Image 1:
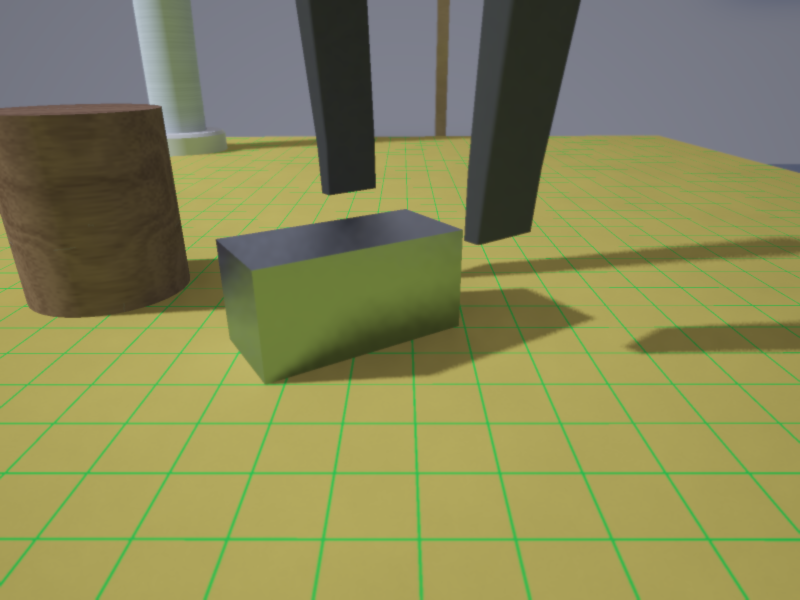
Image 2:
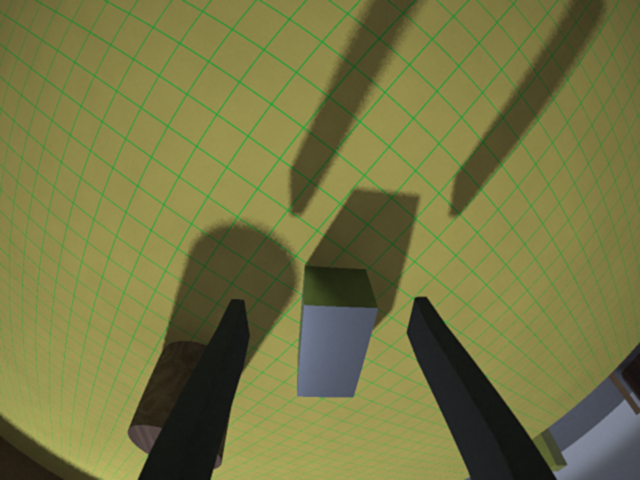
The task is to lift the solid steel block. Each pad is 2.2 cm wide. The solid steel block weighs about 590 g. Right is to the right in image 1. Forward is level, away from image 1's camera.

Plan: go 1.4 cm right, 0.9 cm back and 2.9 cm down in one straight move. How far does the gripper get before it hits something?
All the way
